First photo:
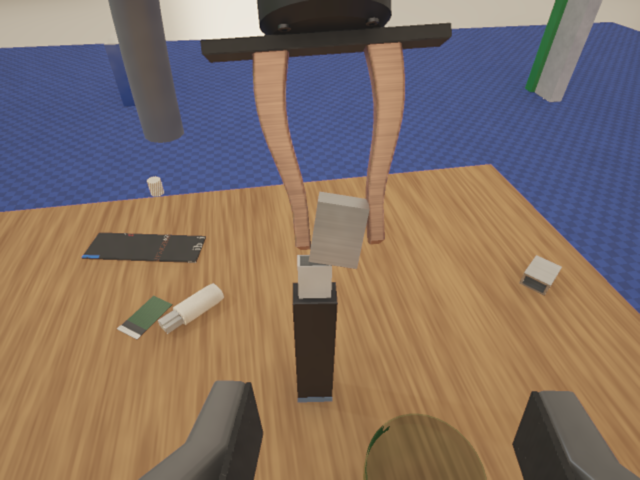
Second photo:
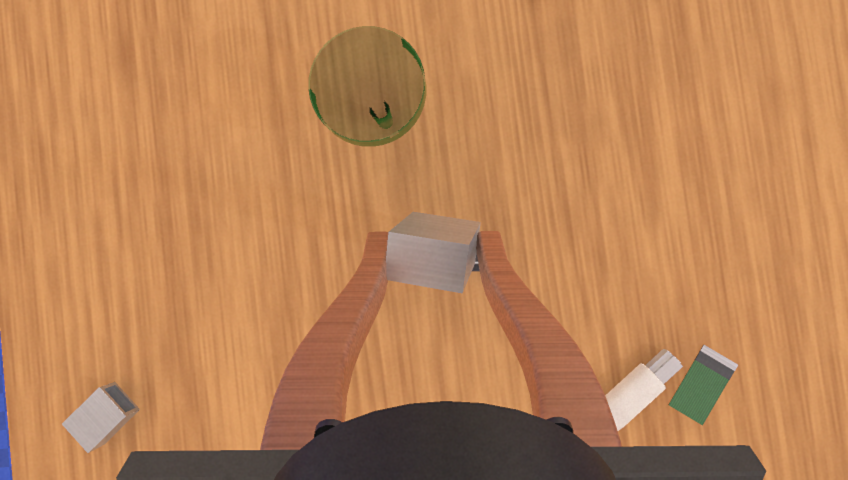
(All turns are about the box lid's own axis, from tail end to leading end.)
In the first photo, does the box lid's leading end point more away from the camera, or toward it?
Away
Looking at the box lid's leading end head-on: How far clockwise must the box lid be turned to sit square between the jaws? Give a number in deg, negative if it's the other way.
7
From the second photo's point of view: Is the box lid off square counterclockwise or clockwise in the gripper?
Clockwise
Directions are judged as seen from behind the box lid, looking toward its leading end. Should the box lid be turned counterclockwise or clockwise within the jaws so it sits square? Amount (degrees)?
Counterclockwise, 7°
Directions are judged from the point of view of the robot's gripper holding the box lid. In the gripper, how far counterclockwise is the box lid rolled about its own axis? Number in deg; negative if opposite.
-7
